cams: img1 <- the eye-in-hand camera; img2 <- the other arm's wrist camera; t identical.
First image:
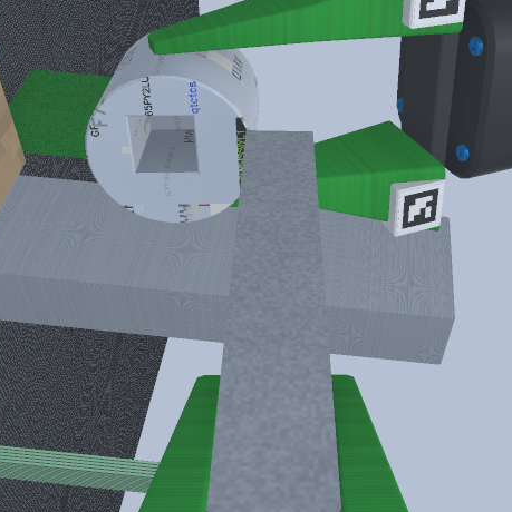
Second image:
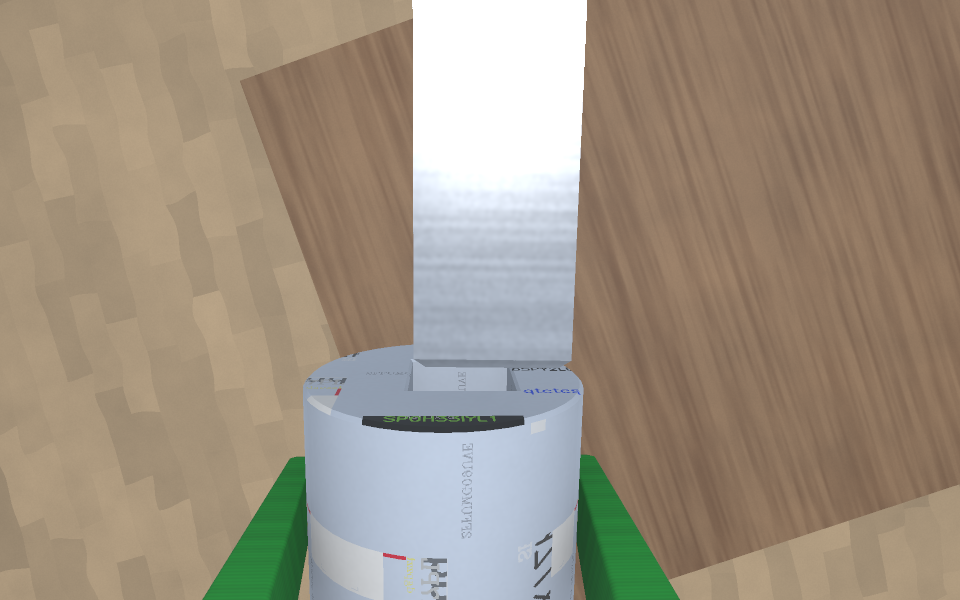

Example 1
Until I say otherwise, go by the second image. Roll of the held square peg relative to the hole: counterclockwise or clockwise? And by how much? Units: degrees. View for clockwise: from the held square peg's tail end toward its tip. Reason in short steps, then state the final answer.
Across its tip, its midline runs from (429, 349) to (550, 351)
Matched to the hole, that would run from (429, 350) to (549, 350)
So it's rolled about 2° clockwise
Answer: 2° clockwise
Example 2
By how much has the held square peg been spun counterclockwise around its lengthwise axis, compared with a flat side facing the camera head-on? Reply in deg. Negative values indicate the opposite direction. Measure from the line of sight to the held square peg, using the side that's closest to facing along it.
+2
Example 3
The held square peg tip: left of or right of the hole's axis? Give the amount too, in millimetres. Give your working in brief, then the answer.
Tip at (489, 350), hole at (461, 373)
Gap along the axis ≈ 11.4 mm
Pushed straight in, it lands at (487, 449)
Its miss has a component of 26.8 px right
Scale that way ≈ 7.48 px/mm
Offset = 26.8 / 7.48 = 3.6 mm
Answer: 3.6 mm right
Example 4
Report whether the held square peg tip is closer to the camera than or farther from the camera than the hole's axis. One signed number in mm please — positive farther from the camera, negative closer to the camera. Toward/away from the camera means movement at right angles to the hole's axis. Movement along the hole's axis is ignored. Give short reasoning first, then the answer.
The second image: tip at (489, 350), hole at (461, 373)
The first image: tip at (279, 158), hole at (163, 145)
Let g be the gap along the axis, d the offset away from the second image's camera, and s the offset to the right in the second image
s ≈ 3.6 mm
In the second image it looks 2.5 mm out along the axis: 0.96 g + 0.29 d - 0.01 s = 2.5
In the first image it looks 26.2 mm across the axis (right is positive): -0.95 d - 0.31 s = 26.2
Solving: g = 11.3 mm, d = -28.8 mm
Answer: -28.8
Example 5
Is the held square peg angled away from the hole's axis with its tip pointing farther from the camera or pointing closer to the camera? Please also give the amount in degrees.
0°
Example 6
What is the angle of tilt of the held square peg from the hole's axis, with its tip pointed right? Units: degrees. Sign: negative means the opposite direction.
0
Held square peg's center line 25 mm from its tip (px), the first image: (278, 215)
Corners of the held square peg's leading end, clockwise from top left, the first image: (251, 132), (308, 133), (306, 182), (251, 181)
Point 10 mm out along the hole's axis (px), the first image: (157, 164)
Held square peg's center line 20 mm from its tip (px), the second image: (493, 162)
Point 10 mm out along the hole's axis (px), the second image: (462, 310)
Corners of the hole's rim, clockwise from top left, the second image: (412, 359), (507, 359), (517, 389), (407, 389)
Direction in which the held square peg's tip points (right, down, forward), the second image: [-0.02, 0.98, 0.18]
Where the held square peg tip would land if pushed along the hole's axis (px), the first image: (279, 136)
